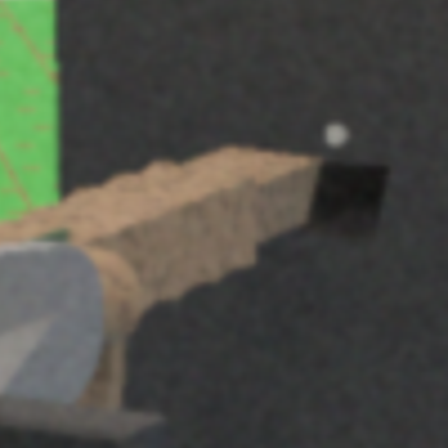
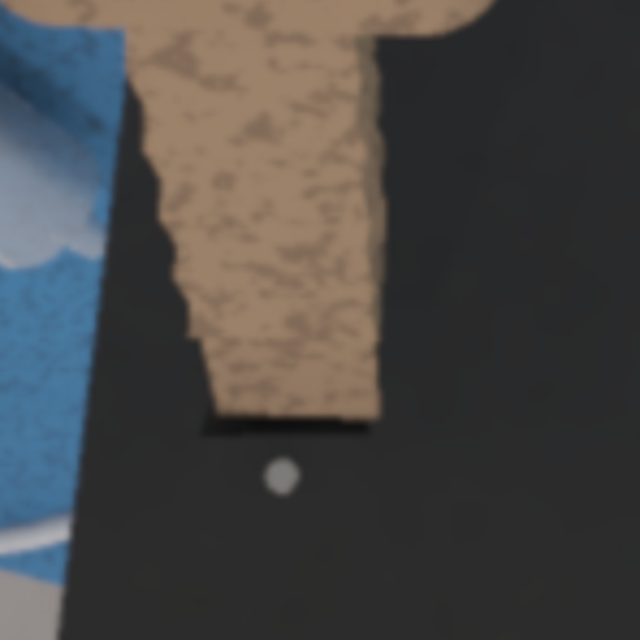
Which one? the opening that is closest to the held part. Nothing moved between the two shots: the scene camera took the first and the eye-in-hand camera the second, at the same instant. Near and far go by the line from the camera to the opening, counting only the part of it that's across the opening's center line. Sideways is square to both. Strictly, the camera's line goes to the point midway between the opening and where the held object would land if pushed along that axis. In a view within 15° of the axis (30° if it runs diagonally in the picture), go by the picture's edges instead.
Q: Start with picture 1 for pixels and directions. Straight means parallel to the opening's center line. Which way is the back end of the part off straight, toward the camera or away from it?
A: Away from the camera, by 2°.
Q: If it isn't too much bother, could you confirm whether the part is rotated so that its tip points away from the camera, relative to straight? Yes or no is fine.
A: No
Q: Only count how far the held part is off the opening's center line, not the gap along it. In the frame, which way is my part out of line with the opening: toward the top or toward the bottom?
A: top
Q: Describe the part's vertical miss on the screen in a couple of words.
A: Too far up
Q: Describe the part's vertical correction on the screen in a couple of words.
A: Move it down
